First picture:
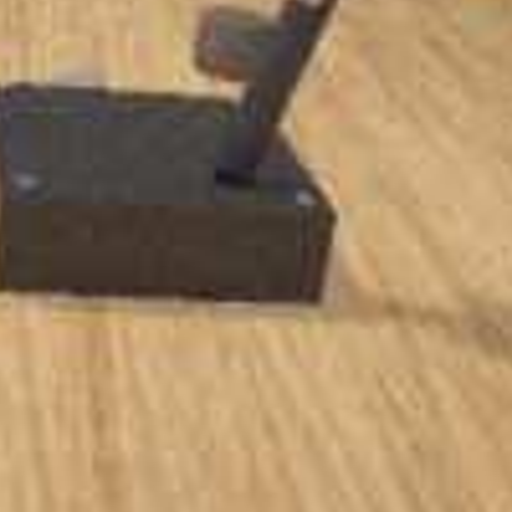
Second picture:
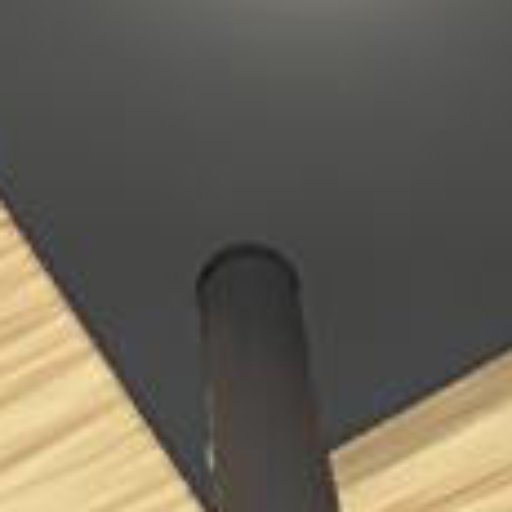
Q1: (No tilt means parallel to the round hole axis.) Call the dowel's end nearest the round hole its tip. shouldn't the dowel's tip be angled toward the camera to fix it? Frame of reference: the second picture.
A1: no
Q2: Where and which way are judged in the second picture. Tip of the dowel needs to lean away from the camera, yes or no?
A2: Yes
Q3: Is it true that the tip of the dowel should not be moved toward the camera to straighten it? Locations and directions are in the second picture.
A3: Yes
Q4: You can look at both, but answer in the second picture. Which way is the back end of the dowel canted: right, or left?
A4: It's canted right.
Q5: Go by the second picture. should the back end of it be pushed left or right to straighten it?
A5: left
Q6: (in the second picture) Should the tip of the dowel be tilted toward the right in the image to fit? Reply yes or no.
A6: yes
